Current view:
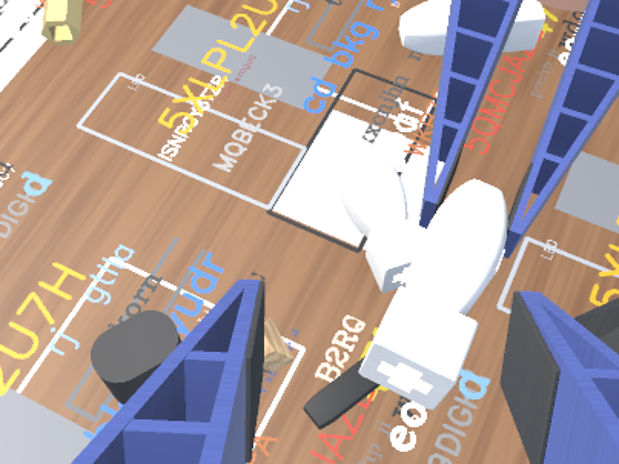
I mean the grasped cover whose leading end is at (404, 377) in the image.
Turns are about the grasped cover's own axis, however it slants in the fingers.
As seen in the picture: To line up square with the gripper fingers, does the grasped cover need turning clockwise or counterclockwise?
counterclockwise
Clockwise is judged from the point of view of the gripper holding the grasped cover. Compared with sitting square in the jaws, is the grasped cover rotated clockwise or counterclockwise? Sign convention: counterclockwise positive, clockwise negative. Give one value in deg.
+6
